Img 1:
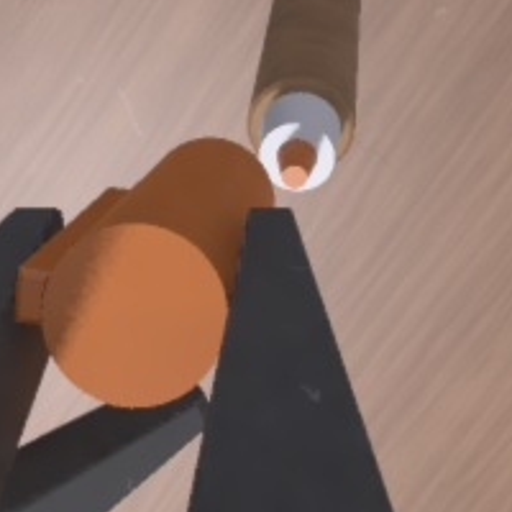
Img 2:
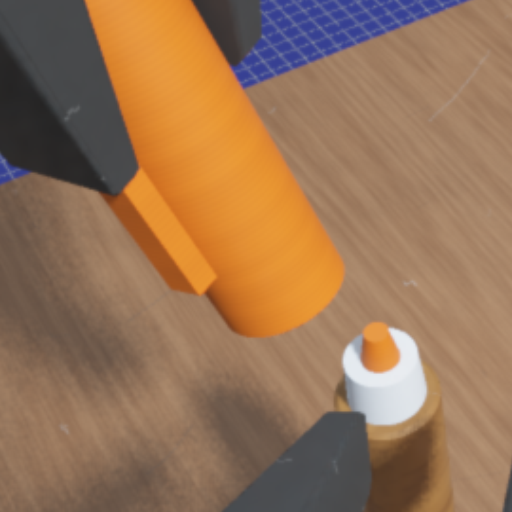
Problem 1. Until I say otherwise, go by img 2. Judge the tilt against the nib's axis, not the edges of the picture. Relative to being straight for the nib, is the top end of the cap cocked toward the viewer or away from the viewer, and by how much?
Away from the viewer, 11.5°
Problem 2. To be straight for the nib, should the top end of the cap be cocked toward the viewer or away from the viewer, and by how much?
Toward the viewer, 11.5°
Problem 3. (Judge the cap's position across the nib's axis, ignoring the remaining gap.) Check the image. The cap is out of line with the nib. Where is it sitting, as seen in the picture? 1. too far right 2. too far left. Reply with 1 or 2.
2
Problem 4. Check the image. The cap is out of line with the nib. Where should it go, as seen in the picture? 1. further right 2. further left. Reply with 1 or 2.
1
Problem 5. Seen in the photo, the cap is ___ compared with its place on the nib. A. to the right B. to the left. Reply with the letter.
B
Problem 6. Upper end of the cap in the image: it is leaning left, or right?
left
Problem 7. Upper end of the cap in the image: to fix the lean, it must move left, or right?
right
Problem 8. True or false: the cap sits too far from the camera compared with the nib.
False
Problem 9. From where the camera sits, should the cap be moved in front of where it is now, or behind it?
behind
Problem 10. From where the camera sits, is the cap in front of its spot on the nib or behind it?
in front
